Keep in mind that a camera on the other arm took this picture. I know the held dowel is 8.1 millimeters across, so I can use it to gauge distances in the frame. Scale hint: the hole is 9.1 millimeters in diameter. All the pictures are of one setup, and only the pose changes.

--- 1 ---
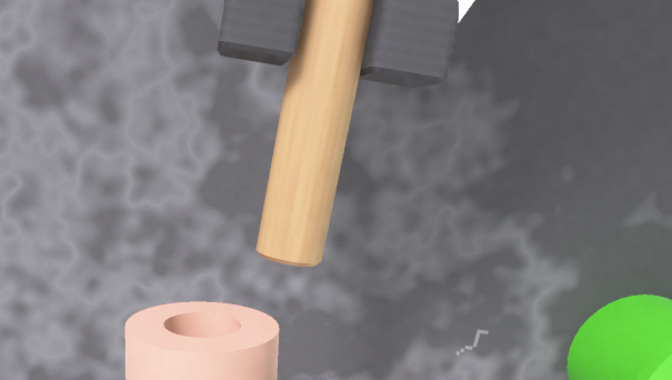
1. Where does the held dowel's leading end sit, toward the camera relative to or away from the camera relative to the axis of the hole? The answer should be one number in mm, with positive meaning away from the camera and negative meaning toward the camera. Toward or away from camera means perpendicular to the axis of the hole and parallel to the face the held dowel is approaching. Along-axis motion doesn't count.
6
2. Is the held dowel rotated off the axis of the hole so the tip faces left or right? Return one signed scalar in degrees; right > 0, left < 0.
-8
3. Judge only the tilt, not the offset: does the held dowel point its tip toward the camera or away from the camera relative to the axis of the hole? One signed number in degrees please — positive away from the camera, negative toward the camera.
-1
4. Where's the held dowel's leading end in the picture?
[287, 259]
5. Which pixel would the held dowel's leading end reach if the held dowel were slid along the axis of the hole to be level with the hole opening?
[285, 311]
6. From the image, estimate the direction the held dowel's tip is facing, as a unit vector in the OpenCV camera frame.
[-0.16, 0.96, 0.22]

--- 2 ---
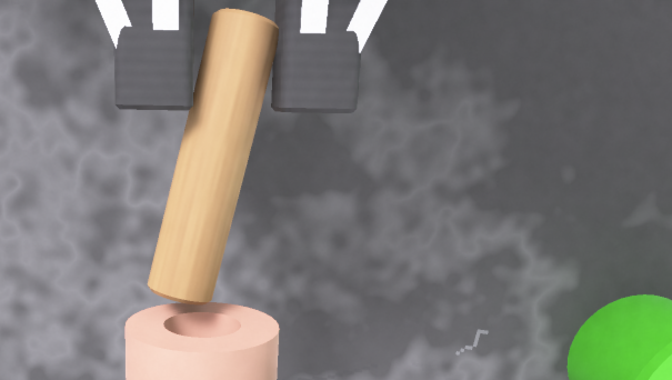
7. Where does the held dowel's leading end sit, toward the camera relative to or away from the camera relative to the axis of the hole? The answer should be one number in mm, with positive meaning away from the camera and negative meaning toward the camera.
4
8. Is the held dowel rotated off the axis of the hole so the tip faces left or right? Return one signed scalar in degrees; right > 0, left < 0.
-13
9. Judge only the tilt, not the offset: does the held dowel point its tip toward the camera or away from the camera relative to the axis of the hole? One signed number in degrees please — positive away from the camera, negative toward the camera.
-5
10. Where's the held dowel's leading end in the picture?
[178, 295]
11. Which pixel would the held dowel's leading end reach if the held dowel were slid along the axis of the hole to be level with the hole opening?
[178, 313]
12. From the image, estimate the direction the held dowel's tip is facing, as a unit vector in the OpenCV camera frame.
[-0.24, 0.96, 0.15]

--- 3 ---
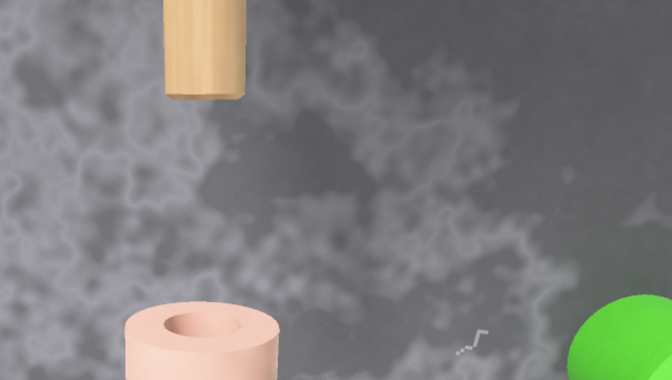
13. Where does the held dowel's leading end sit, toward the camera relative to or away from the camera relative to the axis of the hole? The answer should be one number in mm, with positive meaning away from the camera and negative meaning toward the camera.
-4
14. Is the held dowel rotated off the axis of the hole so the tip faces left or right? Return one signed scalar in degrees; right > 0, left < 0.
1
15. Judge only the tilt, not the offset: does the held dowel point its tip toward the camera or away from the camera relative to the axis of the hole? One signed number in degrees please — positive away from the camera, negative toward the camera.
3
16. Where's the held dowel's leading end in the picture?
[205, 98]
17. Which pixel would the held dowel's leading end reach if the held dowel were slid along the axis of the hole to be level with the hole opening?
[201, 334]
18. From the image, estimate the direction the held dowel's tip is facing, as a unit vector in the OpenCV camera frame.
[0.00, 0.96, 0.28]

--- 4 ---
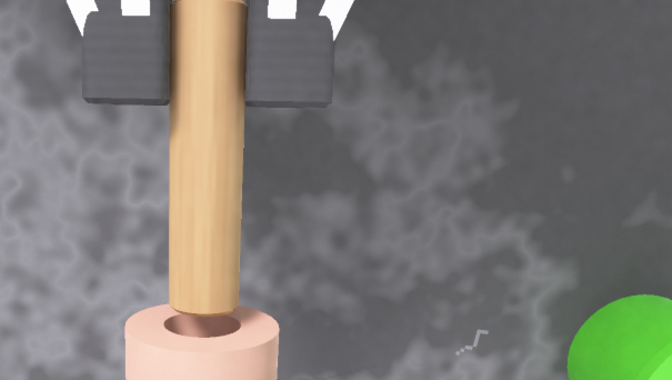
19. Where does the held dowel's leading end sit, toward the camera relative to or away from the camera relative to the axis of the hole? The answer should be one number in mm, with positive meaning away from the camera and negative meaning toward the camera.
0
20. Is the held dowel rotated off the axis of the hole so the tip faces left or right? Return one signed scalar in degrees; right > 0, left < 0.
0
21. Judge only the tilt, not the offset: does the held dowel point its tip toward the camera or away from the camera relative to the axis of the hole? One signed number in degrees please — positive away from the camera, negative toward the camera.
0
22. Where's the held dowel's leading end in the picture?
[203, 307]
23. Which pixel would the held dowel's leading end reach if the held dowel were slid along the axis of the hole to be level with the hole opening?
[203, 324]
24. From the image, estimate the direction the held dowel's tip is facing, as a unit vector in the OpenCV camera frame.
[-0.02, 0.97, 0.24]
